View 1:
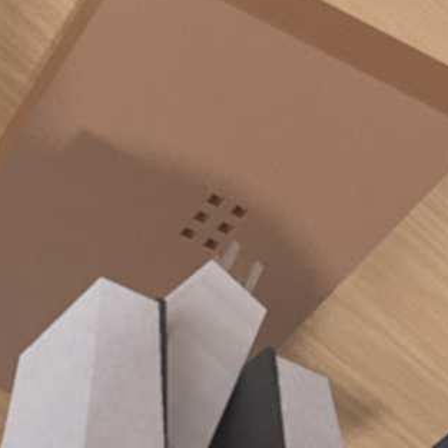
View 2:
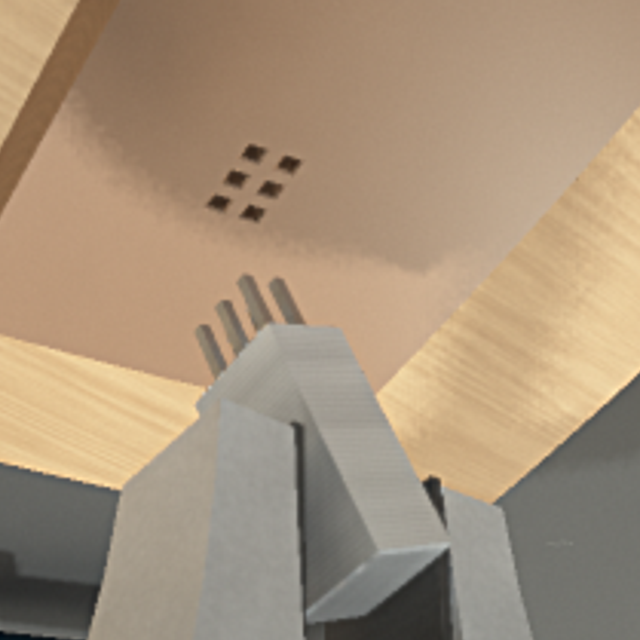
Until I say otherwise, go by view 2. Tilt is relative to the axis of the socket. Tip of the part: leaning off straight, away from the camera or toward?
Toward
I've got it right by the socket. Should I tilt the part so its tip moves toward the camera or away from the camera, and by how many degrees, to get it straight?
Tip away from the camera, 7°
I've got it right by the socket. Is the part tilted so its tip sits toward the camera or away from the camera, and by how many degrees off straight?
Tip toward the camera, 7°
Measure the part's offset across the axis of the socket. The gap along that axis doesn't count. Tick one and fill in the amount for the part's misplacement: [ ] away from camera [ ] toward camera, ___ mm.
Away from camera, 4 mm
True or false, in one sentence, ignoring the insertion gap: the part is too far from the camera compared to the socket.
True, it is too far from the camera.
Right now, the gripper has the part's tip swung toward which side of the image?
Left
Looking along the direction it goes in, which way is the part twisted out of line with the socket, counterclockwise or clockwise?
It's twisted 7° clockwise out of line.
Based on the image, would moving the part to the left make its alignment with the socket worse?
Yes
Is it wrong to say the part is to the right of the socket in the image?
Yes
